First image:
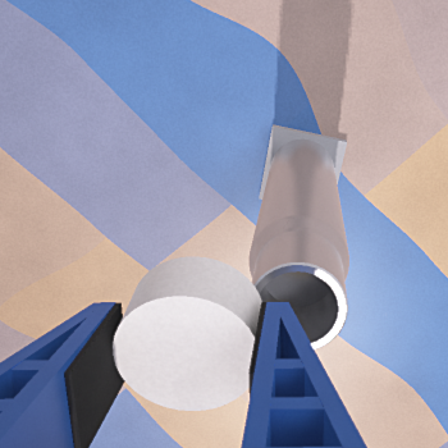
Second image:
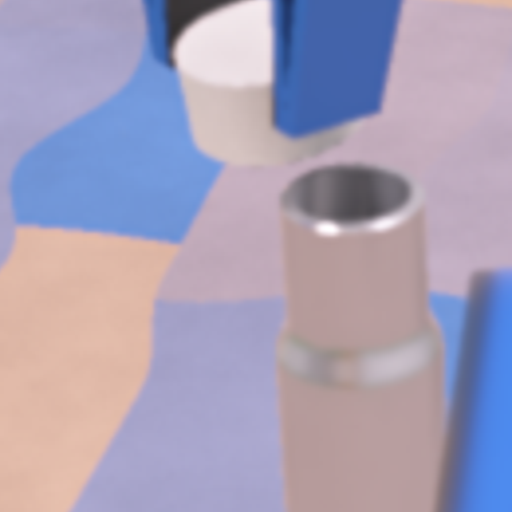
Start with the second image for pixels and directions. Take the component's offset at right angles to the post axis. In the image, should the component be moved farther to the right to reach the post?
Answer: Yes
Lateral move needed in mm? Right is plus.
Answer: 8.6 mm
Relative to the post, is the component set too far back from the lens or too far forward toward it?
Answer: Too far back from the lens, 15.3 mm.
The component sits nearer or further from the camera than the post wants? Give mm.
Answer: Further, 15.3 mm.
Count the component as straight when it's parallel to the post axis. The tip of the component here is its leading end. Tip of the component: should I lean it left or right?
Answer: Left.
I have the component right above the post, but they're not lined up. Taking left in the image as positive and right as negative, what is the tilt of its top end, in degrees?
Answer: 7°
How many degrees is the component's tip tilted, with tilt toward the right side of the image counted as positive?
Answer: 7°
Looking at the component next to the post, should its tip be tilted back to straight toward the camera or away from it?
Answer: Its tip should be tilted back toward the camera.
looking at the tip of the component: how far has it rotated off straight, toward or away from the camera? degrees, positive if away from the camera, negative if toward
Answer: +4°
